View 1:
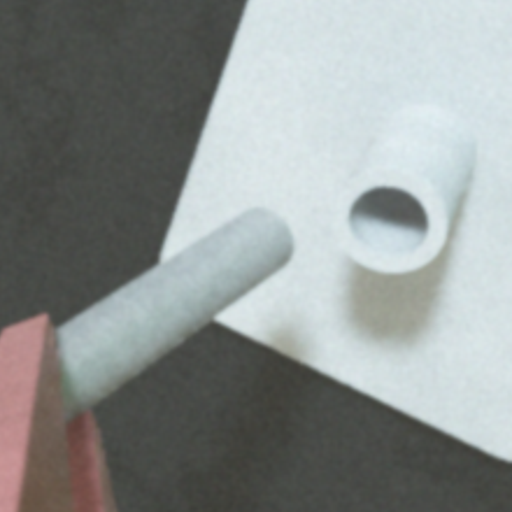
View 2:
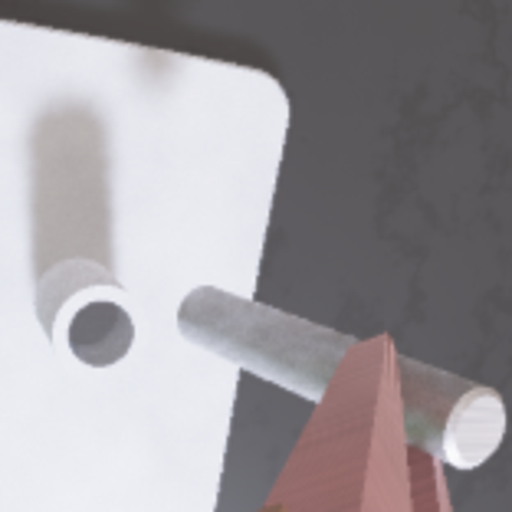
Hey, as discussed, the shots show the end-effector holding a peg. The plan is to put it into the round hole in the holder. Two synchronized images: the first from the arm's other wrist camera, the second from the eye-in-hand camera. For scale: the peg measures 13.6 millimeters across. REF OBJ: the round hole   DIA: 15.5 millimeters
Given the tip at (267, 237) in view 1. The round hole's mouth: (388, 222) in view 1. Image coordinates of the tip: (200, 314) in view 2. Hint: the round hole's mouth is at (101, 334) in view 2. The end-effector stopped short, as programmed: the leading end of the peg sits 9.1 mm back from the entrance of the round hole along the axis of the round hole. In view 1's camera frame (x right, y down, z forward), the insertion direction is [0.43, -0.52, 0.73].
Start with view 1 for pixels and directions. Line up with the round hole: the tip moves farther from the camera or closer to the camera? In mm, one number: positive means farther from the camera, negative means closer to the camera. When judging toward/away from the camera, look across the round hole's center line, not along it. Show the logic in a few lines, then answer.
View 1: tip at (267, 237), round hole at (388, 222)
View 2: tip at (200, 314), round hole at (101, 334)
Let g be the gap along the axis, d the offset away from view 1's camera, and s the offset to the right in view 1
s ≈ -18.5 mm
In view 1 it looks 12.3 mm out along the axis: 0.49 g + 0.87 d + 0.07 s = 12.3
In view 2 it looks 10.0 mm out along the axis: 0.31 g - 0.6 d - 0.73 s = 10.0
Solving: g = 9.1 mm, d = 10.5 mm
Final answer: -10.5
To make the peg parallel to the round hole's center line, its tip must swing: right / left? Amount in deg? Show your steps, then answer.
Tip at (267, 237)
50 mm back along its center line: (107, 344)
If it were straight, that would be at (173, 375)
The difference has a component of 73.5 px left
At about 6.02 px/mm, that's 73.5 / 6.02 = 12.2 mm
Its rear end leans asin(12.2 / 50) = 14° that way, so its tip points right
Final answer: 14 deg left
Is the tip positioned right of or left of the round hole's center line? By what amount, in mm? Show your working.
Tip at (267, 237), round hole at (388, 222)
Gap along the axis ≈ 9.1 mm
Pushed straight in, it lands at (281, 216)
Its miss has a component of 94.5 px left
Scale that way ≈ 5.1 px/mm
Offset = 94.5 / 5.1 = 18.5 mm
Final answer: 18.5 mm left
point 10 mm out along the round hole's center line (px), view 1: (375, 245)
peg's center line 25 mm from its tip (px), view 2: (264, 340)
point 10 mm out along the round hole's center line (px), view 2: (109, 345)
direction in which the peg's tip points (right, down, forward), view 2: [-0.67, -0.25, 0.70]
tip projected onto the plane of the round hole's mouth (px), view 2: (189, 305)
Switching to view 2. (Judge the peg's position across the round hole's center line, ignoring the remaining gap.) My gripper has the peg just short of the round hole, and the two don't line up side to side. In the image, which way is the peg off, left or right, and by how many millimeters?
Right, 21.0 mm
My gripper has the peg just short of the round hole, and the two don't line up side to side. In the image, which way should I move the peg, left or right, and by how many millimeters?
Left, 21.0 mm
